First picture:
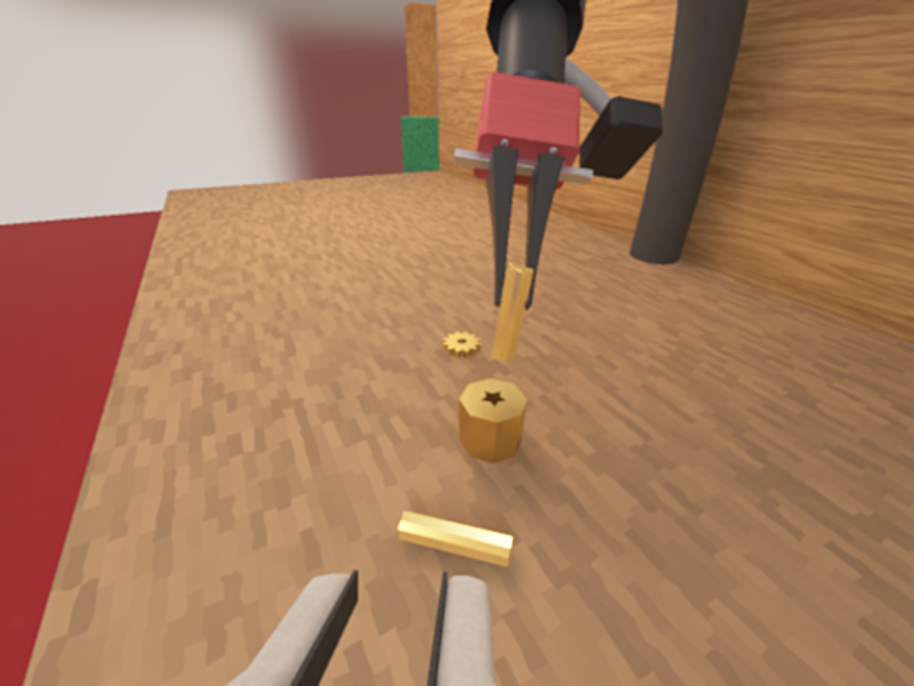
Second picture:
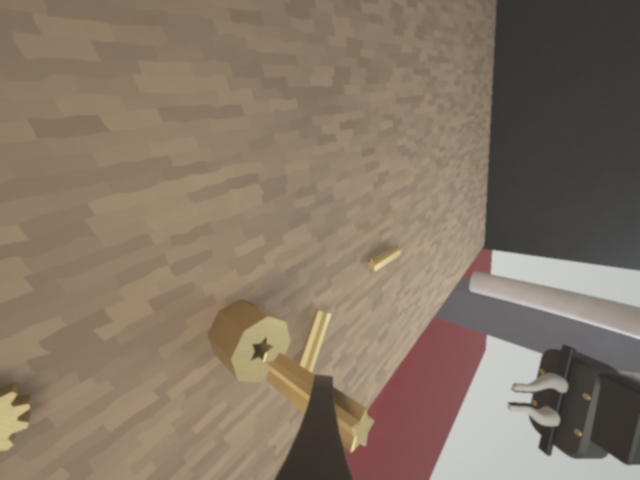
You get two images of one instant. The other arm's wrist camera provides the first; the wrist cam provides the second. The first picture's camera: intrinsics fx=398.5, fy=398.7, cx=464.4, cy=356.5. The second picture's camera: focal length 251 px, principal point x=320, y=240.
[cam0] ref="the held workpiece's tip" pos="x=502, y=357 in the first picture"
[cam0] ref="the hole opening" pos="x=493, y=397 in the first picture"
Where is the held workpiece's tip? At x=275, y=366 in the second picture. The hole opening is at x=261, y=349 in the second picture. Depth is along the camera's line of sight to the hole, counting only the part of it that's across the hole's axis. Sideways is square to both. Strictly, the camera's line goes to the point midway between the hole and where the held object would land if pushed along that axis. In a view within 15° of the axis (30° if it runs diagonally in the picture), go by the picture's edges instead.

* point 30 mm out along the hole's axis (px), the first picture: x=496, y=364
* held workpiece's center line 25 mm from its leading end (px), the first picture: x=508, y=326
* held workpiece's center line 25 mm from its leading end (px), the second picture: x=300, y=385
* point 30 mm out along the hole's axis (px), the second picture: x=286, y=370
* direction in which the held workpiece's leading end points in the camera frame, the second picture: [-0.68, -0.04, 0.73]
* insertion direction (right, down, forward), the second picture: [-0.70, -0.14, 0.70]
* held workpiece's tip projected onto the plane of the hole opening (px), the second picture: x=251, y=345
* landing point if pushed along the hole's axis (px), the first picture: x=499, y=389

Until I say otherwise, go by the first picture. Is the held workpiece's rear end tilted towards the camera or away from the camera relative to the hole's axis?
away

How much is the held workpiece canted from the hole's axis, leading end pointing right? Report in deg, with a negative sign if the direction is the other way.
-5

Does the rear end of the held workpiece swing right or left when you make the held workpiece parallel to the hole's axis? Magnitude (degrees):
5 degrees left

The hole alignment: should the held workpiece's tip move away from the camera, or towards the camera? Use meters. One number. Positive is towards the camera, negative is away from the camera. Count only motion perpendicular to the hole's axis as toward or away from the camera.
0.0100

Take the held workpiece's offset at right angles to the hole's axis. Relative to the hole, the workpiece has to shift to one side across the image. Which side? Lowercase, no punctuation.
left

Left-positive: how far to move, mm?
3.9 mm

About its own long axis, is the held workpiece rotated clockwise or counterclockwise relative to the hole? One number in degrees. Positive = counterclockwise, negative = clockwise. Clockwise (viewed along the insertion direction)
4
